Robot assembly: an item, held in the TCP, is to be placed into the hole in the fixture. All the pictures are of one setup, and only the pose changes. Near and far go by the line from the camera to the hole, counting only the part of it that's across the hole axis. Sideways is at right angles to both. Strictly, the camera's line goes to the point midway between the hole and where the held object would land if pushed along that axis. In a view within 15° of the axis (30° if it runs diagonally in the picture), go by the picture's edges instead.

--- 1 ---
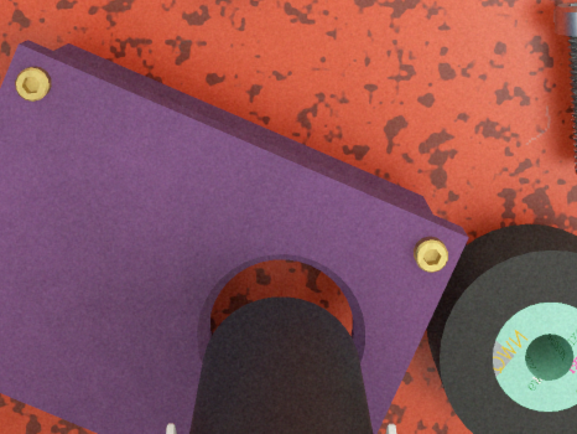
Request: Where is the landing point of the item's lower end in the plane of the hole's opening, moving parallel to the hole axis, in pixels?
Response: (281, 336)

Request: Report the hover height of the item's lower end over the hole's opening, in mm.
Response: 10.7 mm

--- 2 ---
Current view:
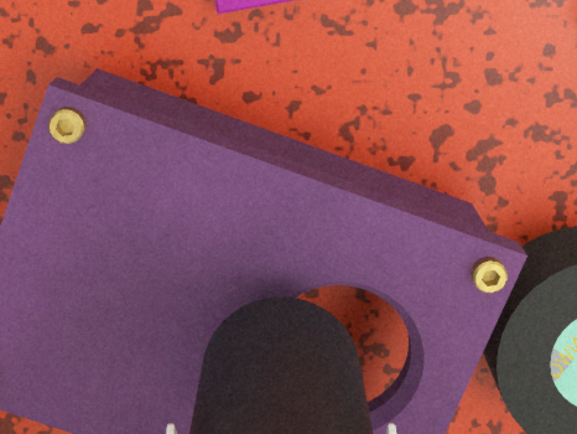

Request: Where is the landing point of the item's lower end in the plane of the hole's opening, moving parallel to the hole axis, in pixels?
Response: (281, 342)

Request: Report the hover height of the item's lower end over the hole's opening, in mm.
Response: 8.0 mm

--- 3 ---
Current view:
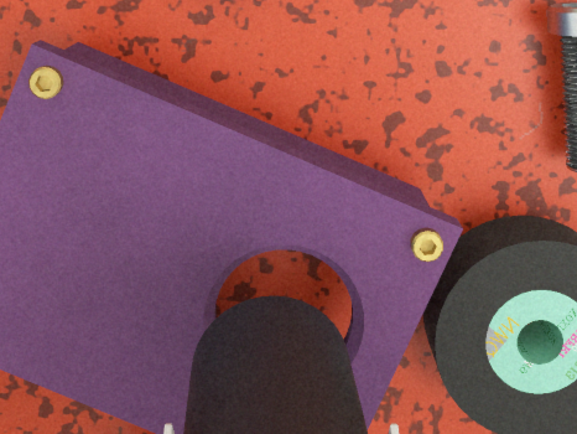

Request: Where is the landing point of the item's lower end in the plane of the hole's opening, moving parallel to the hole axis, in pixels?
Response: (272, 316)

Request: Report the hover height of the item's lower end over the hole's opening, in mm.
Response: 16.6 mm

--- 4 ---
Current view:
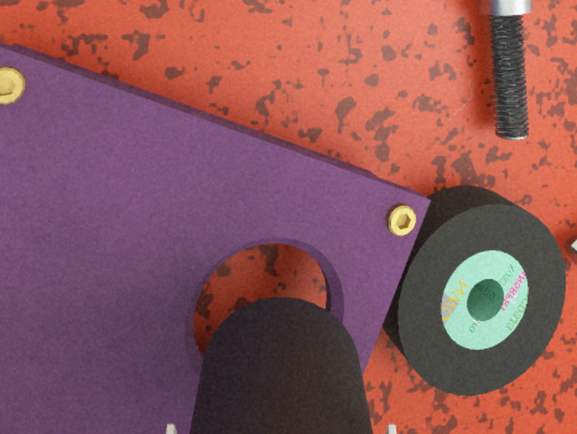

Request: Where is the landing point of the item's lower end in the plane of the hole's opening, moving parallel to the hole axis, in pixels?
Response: (261, 331)

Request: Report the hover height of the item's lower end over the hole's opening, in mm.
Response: 13.0 mm
